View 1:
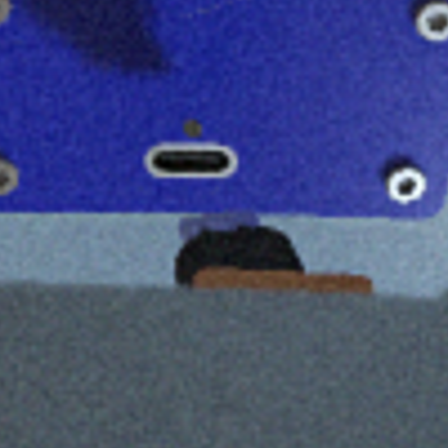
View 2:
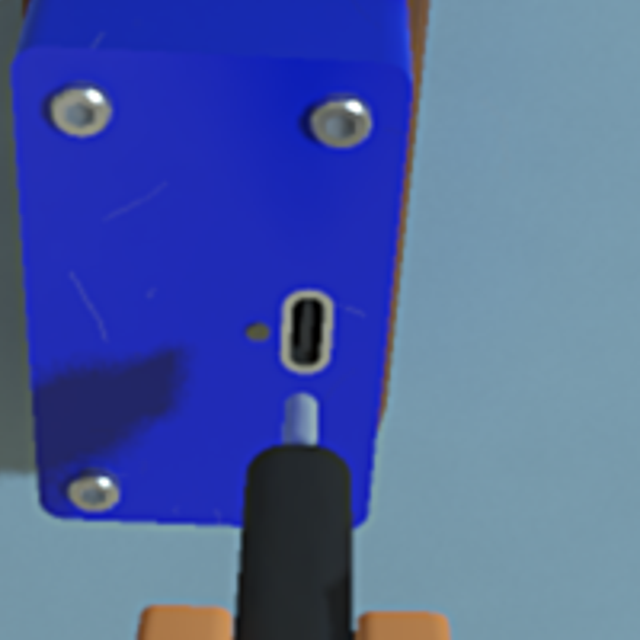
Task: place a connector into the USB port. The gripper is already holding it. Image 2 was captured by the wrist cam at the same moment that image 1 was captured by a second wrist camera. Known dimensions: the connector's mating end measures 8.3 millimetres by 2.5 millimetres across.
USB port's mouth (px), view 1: (191, 161)
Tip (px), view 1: (218, 221)
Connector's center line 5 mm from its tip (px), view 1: (228, 249)
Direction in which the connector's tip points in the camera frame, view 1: [-0.26, -0.66, 0.70]
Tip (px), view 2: (300, 433)
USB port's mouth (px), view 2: (306, 332)
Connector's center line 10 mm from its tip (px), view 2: (297, 529)
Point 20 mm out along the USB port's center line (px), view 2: (303, 532)
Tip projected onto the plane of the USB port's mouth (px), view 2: (302, 313)
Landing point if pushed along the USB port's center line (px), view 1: (212, 157)
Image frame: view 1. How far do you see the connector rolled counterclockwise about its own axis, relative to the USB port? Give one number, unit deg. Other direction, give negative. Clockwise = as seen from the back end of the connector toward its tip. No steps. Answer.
2
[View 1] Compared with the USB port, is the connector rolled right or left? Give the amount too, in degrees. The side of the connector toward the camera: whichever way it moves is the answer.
2° left
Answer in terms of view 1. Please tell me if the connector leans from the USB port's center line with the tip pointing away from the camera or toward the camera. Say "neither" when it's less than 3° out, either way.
neither
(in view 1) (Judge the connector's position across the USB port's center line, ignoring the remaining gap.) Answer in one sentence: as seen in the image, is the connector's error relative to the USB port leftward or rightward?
Its error is rightward.
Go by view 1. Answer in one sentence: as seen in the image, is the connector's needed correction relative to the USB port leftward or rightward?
Its needed correction is leftward.
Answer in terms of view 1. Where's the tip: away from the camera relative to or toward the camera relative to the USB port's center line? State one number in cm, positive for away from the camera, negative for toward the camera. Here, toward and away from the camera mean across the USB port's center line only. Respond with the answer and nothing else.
0.0
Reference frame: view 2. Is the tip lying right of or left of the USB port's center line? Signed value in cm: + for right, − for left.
0.0
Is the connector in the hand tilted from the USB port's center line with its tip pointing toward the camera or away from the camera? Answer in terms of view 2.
Away
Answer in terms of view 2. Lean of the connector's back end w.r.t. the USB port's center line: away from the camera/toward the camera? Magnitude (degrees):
9° toward
